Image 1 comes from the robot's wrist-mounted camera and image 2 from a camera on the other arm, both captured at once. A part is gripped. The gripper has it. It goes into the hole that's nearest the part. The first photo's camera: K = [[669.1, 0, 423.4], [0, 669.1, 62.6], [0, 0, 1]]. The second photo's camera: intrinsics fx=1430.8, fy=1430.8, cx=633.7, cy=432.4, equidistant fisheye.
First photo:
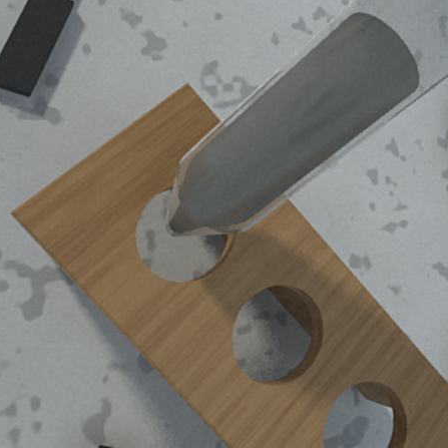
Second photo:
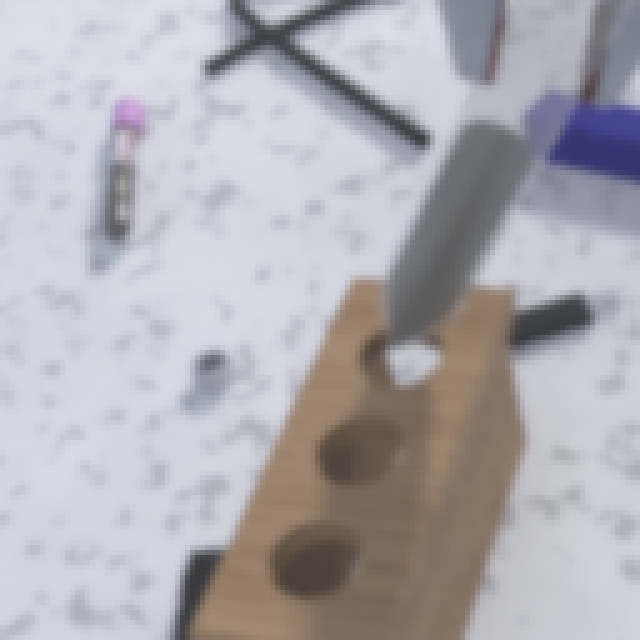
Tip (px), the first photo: x=175, y=226
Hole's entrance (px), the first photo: x=187, y=232
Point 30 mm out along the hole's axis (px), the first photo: x=229, y=218
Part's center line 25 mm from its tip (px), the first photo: x=260, y=155
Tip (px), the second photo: x=396, y=341
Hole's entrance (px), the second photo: x=399, y=354
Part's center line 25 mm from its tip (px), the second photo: x=438, y=258
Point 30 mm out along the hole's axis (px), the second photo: x=367, y=236
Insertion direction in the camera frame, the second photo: [0.08, 0.66, 0.75]
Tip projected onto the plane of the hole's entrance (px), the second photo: x=398, y=345
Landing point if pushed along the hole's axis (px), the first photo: x=174, y=227
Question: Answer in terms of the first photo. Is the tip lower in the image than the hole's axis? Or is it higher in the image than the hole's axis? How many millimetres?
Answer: 0.8 mm higher
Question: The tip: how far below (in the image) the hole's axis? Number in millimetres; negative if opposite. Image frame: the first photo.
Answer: -0.8
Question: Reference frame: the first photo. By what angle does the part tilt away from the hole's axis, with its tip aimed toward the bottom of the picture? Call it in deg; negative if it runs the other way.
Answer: 22
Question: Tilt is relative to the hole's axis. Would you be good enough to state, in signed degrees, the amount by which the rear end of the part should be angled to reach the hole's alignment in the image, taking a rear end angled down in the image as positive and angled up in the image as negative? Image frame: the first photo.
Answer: +22°
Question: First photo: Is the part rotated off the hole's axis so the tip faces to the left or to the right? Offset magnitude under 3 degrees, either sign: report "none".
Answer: Left
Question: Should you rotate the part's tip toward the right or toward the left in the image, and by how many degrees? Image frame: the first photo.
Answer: Toward the right, 18°
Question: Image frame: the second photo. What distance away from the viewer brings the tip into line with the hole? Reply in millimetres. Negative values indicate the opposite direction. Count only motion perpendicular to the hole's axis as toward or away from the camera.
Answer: -2.4
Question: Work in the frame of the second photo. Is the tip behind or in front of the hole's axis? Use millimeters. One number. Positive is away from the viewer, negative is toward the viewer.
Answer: 2.4
